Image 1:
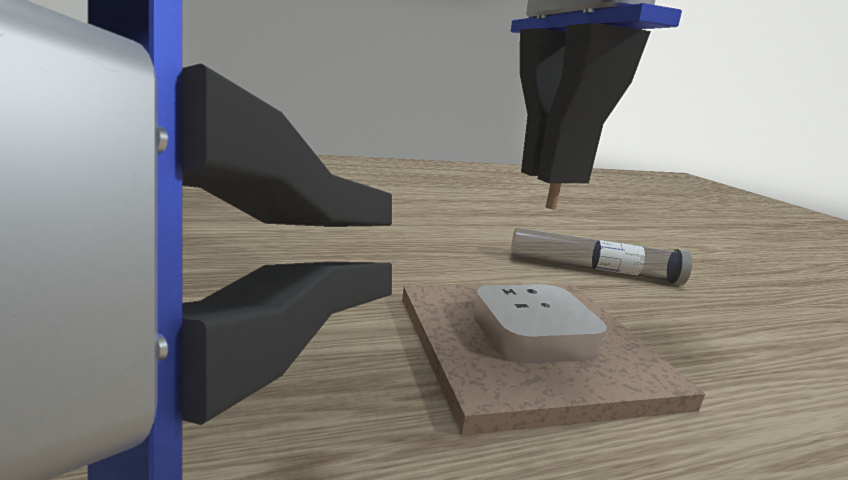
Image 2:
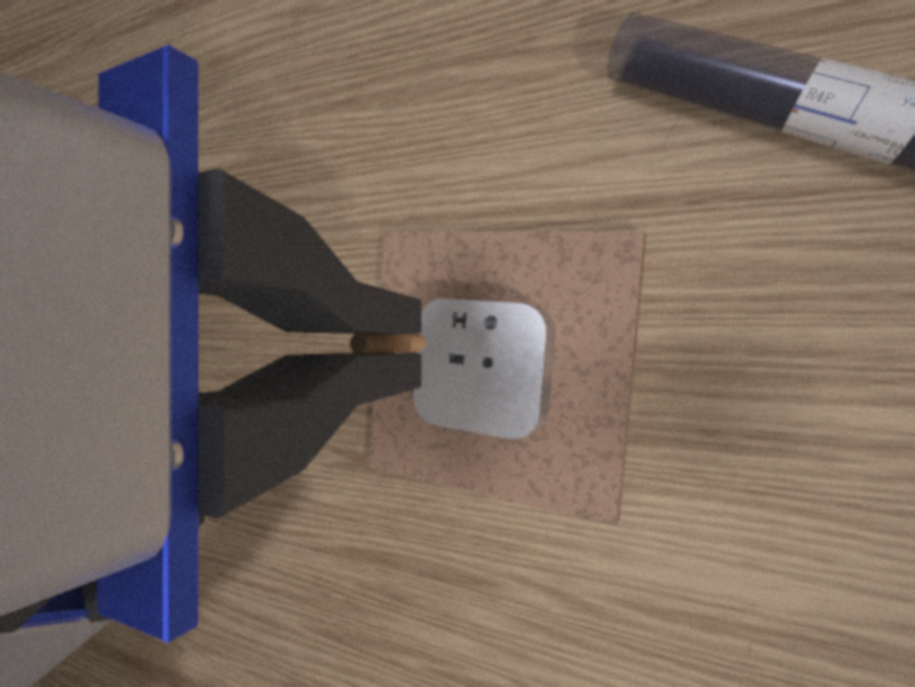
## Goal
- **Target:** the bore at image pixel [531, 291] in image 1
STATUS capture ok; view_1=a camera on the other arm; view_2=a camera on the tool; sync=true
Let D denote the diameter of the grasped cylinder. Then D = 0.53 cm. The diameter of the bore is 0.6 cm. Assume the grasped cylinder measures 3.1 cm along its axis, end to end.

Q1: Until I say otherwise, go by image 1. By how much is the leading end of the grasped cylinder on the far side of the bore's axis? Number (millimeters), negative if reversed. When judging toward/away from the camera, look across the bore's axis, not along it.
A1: -8
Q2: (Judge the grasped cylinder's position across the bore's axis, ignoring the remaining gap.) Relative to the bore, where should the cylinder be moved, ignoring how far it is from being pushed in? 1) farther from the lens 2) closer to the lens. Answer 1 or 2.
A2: 1
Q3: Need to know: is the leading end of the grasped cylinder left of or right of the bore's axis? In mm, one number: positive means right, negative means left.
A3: 1
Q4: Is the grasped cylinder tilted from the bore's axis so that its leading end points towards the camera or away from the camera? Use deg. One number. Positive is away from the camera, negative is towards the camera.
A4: -0.4
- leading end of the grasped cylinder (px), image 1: (550, 207)
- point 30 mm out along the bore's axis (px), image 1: (542, 240)
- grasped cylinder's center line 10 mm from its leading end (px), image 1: (554, 188)
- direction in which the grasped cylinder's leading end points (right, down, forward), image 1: [-0.11, 0.93, 0.34]
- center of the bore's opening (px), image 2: (490, 322)
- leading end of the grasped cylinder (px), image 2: (418, 342)
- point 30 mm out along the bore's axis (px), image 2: (458, 321)
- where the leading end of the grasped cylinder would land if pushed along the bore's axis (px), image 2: (480, 340)
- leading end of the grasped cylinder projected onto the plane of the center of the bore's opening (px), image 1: (531, 297)
